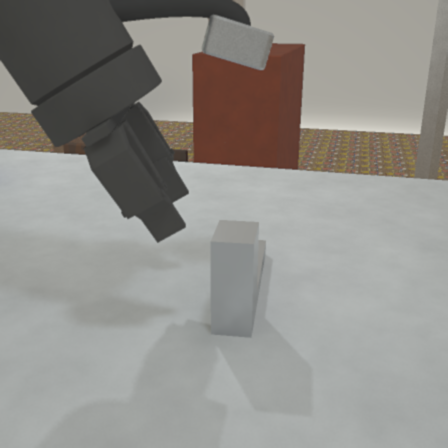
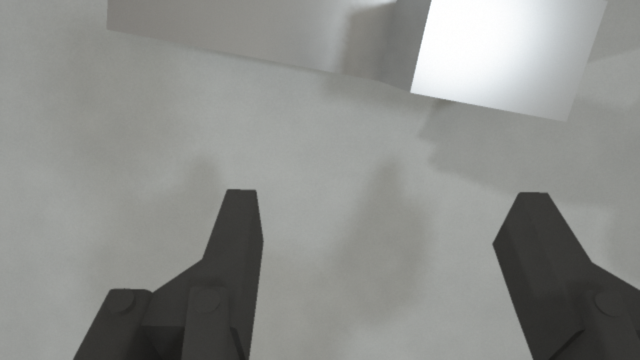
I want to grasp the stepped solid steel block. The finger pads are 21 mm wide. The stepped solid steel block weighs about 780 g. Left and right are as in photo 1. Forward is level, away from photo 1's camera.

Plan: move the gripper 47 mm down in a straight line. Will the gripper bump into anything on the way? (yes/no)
no
